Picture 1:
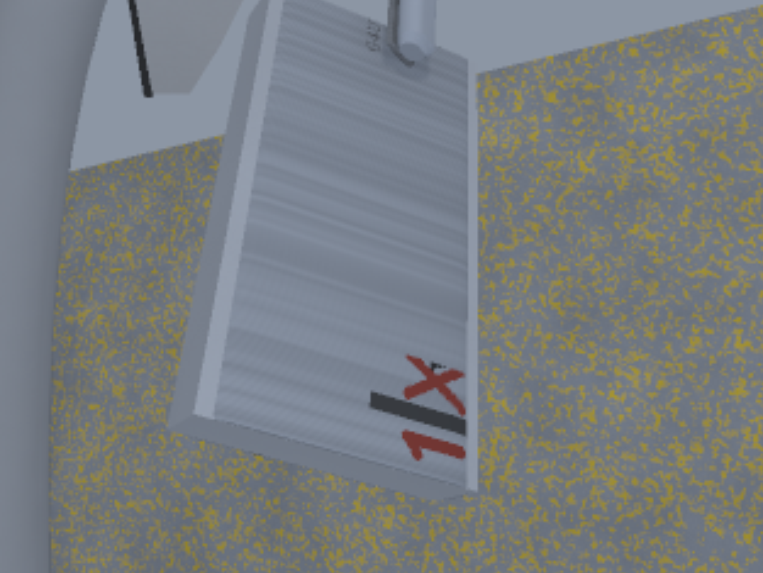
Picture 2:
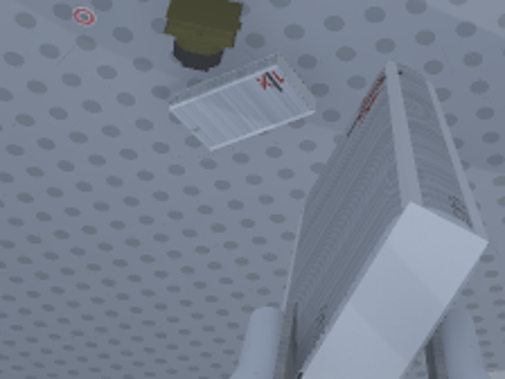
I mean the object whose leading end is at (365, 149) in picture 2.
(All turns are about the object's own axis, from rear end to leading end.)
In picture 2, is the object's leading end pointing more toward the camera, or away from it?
away

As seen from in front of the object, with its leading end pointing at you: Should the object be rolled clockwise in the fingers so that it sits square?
yes

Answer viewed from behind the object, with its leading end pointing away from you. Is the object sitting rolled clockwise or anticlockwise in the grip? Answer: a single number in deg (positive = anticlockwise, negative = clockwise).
-29

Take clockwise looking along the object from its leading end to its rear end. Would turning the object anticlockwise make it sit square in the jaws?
no

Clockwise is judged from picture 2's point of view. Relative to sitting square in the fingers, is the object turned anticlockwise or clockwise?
clockwise
